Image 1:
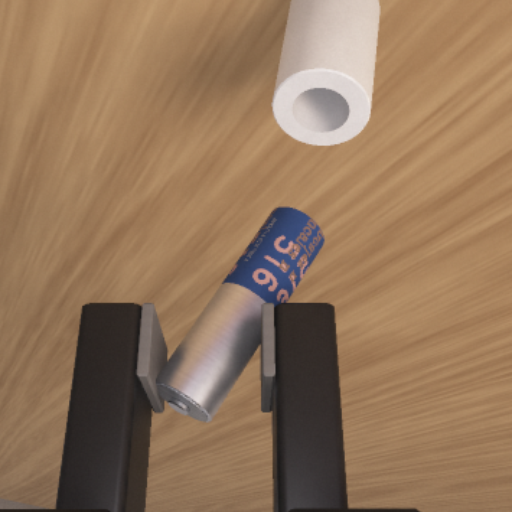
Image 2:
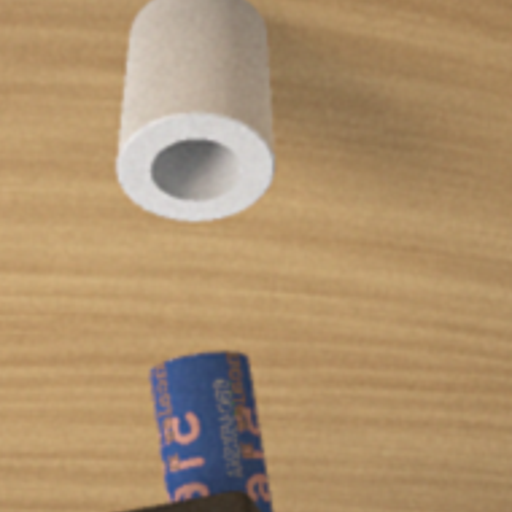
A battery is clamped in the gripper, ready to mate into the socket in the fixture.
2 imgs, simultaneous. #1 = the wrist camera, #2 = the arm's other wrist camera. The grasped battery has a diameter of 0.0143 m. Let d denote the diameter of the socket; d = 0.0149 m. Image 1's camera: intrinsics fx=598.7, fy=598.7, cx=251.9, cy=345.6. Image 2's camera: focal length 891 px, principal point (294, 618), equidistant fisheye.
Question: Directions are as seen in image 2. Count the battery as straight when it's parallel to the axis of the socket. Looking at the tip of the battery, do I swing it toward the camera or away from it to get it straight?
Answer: Away
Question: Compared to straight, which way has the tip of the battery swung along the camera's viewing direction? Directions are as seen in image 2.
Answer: Toward the camera
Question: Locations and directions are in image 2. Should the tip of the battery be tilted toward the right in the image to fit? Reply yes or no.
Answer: yes
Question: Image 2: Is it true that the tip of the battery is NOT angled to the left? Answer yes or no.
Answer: no
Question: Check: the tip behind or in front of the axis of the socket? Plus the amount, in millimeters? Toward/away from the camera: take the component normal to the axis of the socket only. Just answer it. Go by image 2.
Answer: 1 mm behind
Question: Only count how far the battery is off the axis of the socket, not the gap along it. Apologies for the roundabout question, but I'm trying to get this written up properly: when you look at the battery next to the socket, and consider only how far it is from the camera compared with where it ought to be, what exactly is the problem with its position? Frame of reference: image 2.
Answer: It's too far from the camera
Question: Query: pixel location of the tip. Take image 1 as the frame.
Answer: (297, 228)
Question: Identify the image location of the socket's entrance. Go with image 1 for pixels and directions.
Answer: (320, 111)
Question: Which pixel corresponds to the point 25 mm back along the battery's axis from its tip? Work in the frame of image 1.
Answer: (243, 309)
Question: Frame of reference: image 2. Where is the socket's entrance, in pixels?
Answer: (196, 171)
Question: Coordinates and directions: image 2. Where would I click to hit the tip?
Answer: (198, 363)
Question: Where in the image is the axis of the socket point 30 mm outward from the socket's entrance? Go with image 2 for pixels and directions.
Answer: (195, 315)
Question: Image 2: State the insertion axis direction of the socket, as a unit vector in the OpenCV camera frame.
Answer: [-0.05, -0.96, 0.28]
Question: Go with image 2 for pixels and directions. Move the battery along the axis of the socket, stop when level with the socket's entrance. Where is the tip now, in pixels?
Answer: (199, 177)
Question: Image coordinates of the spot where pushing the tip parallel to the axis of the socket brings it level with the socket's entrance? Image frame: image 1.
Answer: (314, 110)
